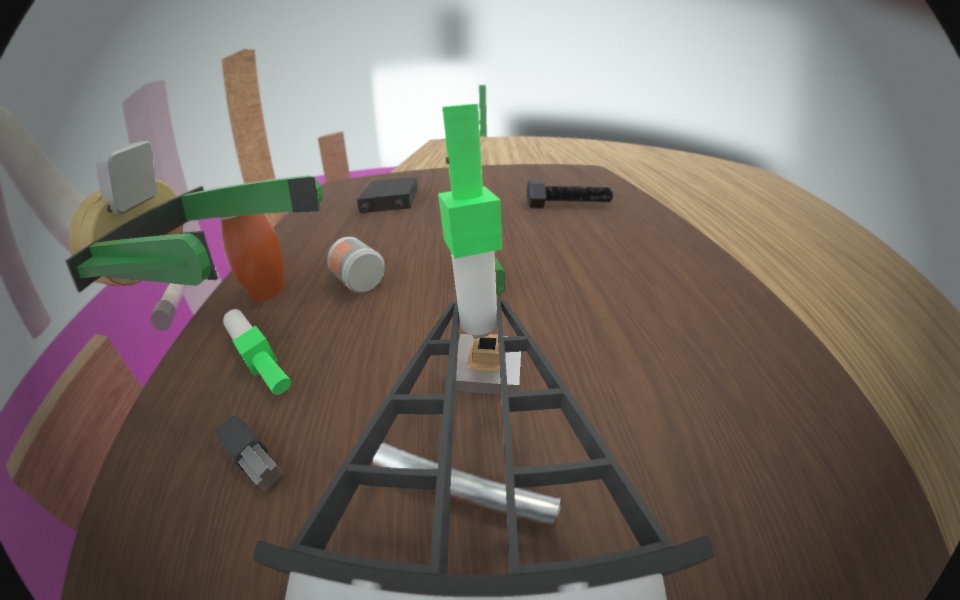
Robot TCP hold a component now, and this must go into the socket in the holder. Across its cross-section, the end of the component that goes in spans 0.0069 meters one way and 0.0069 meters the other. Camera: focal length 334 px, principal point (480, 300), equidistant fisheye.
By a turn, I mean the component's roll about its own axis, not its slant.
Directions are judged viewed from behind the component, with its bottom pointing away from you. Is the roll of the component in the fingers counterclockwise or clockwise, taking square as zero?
Counterclockwise
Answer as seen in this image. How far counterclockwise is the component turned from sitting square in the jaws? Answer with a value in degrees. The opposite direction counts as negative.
17
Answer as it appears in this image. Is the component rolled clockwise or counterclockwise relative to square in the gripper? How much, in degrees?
Counterclockwise, 17°
